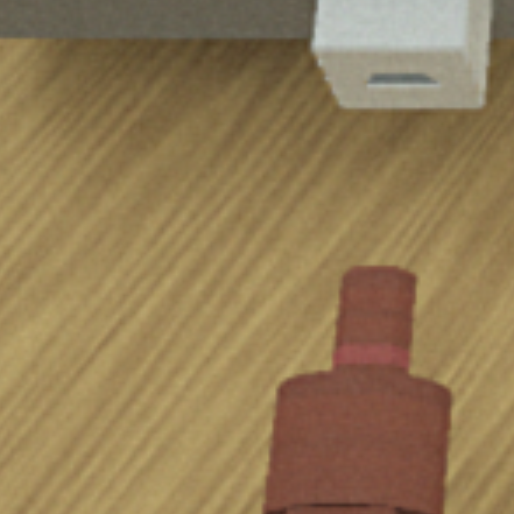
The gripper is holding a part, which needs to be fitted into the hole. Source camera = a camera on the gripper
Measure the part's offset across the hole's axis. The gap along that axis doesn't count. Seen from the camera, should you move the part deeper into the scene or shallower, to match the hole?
Deeper
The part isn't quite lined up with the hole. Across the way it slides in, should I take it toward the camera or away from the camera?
away
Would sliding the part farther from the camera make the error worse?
No
